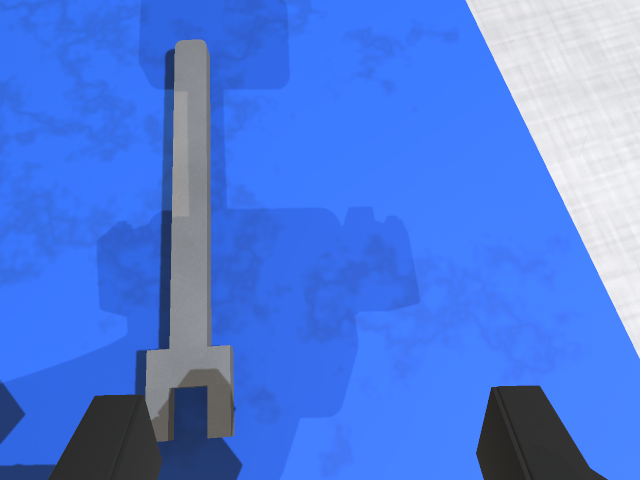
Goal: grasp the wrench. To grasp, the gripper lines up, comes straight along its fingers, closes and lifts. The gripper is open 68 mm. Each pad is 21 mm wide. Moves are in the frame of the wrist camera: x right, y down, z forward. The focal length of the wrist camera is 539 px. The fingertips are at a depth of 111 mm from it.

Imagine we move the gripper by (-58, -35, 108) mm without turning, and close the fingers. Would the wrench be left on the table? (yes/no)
no

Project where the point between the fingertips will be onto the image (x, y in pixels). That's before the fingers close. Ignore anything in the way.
(177, 249)

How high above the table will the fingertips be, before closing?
13 mm

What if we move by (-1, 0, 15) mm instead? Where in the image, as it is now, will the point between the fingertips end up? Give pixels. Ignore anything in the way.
(316, 403)

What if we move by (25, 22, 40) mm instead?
(406, 453)
